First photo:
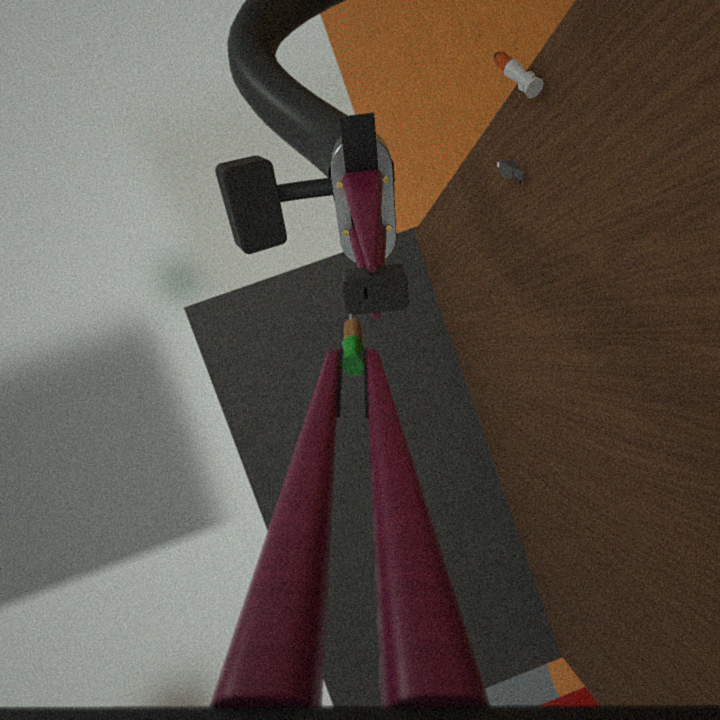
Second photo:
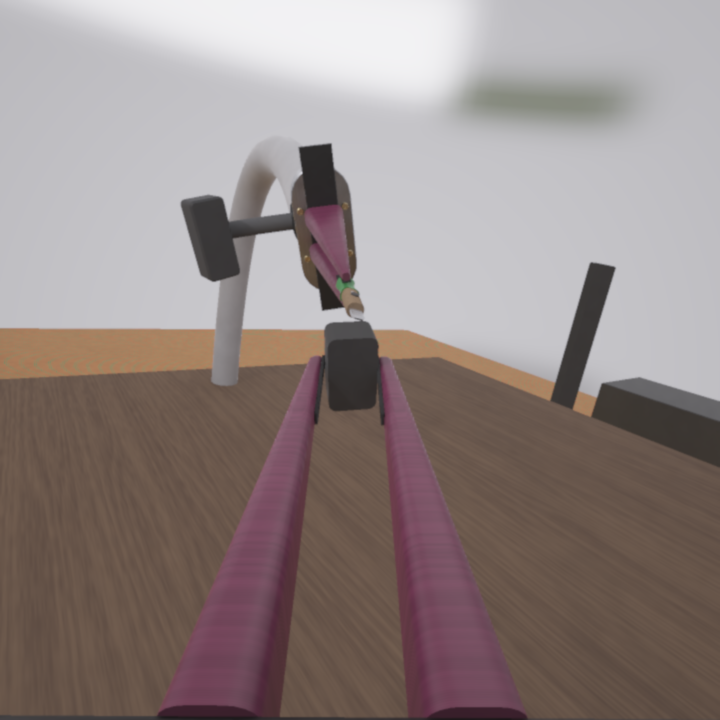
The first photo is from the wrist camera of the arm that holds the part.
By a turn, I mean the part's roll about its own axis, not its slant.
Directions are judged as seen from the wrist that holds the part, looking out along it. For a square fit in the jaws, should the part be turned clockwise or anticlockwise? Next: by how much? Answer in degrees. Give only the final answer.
Clockwise, 25 degrees
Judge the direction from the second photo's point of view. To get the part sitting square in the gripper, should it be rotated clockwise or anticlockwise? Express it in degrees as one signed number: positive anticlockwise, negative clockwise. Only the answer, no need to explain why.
+25
